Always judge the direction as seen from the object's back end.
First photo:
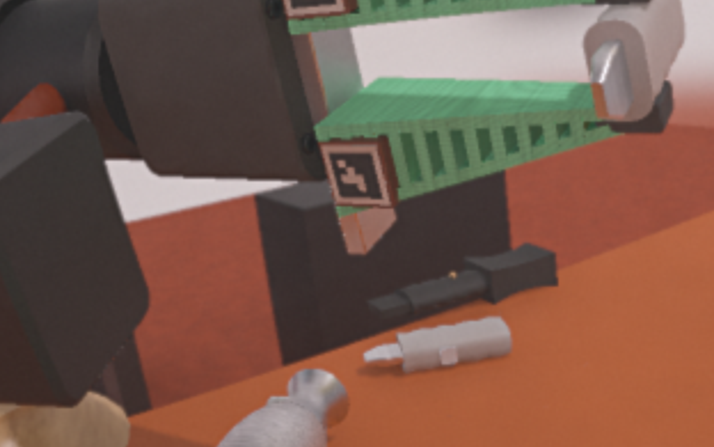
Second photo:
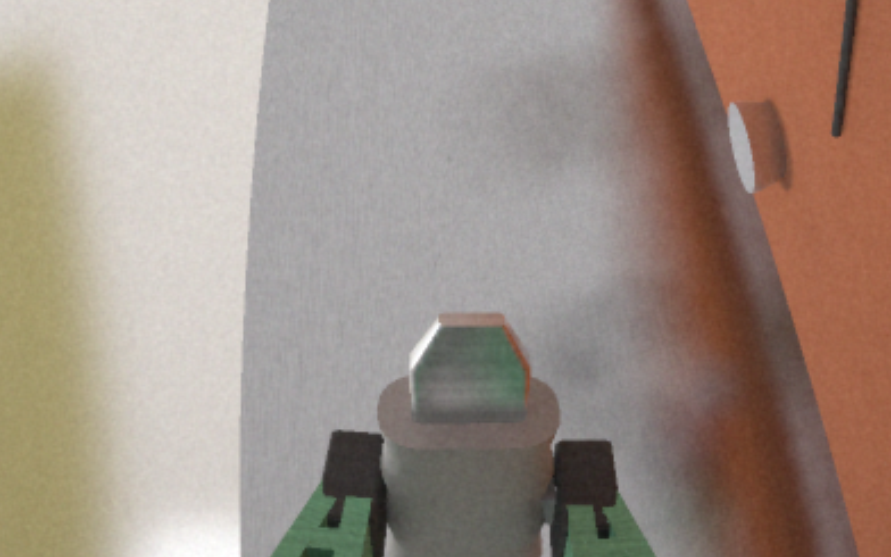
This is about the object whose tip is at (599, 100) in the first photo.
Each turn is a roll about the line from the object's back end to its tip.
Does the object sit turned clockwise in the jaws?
Yes

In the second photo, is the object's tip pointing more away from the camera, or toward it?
Toward

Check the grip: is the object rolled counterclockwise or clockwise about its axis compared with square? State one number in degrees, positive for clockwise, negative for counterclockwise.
4
